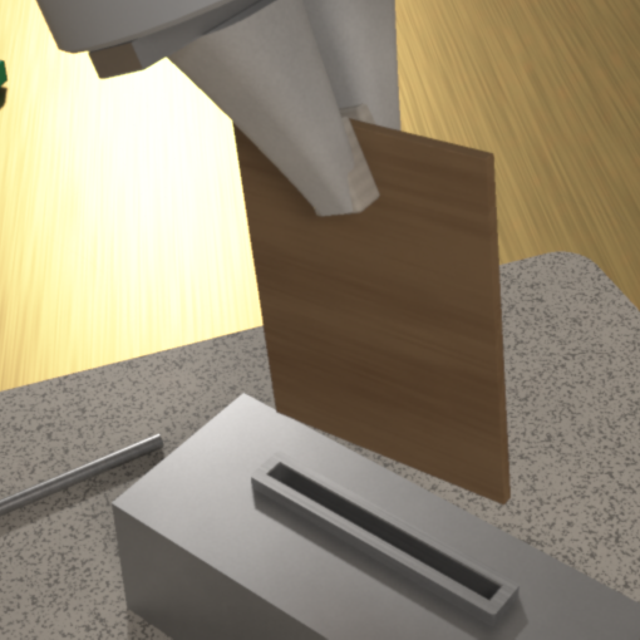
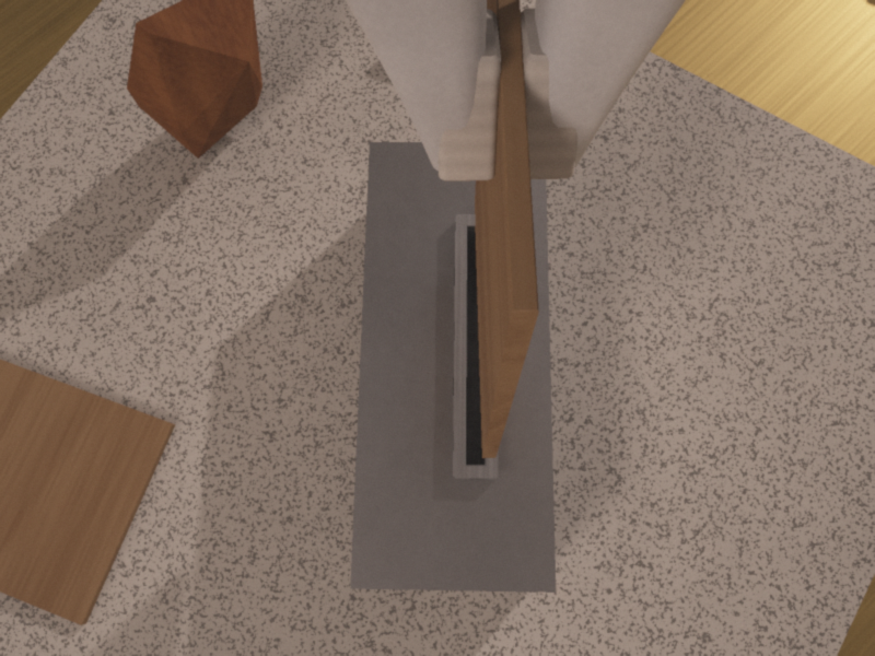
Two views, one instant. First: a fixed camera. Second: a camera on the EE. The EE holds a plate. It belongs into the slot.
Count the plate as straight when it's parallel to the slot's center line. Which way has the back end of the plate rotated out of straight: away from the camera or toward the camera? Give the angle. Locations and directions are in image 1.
Away from the camera, 3°
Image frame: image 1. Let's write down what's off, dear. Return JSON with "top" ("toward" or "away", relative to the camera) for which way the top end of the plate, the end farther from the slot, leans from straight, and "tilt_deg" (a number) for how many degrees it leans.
{"top": "away", "tilt_deg": 3}
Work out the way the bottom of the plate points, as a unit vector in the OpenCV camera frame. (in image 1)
[0.12, 0.86, 0.50]
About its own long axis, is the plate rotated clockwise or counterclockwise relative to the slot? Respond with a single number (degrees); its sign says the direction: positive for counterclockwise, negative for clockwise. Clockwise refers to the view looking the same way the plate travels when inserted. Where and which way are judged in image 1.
2
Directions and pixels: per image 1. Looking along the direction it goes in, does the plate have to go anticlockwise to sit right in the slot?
No
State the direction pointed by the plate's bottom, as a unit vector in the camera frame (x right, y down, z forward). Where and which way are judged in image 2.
[0.02, 0.35, 0.94]
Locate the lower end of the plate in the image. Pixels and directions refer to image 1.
x=387, y=453
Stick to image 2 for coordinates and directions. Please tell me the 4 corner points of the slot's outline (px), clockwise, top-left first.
x=467, y=225, x=485, y=225, x=485, y=465, x=465, y=465
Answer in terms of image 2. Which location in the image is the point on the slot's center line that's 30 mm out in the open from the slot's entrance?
x=480, y=309
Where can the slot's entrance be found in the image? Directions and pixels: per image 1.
x=378, y=527
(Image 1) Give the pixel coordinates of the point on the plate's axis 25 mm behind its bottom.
x=378, y=367
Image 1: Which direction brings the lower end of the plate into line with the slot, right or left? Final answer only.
left
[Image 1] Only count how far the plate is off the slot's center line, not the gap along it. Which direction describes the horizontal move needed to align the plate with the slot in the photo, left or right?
Left
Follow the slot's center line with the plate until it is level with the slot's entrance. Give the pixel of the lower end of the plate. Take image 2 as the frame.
x=480, y=345
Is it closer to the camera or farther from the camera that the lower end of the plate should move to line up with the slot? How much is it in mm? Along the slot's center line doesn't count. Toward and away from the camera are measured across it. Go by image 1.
0.2 mm closer
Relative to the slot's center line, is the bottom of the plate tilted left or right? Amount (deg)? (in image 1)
5° right
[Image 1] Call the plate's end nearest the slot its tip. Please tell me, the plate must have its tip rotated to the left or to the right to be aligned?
To the left.
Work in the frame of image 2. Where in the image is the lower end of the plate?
x=484, y=321
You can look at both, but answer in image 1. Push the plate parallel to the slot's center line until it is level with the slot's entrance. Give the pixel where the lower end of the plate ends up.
x=386, y=526
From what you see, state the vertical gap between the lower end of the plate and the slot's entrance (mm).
24.3
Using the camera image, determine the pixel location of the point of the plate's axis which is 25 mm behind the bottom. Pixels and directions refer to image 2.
x=489, y=277
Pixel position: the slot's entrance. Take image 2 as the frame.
x=475, y=340
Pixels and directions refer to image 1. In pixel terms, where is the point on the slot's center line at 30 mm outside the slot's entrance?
x=378, y=435
